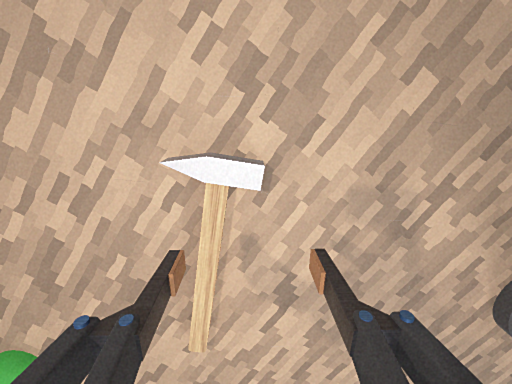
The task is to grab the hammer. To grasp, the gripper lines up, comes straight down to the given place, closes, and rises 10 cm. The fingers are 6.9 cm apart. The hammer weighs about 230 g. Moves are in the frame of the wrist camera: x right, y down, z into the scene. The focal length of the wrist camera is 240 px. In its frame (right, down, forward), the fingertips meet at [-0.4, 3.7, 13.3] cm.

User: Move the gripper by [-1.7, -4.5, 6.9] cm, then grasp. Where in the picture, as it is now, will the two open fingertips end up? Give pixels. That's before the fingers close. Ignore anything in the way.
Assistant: [189, 183] and [271, 183]

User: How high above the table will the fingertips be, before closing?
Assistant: 0.6 cm

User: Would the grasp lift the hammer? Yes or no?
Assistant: Yes
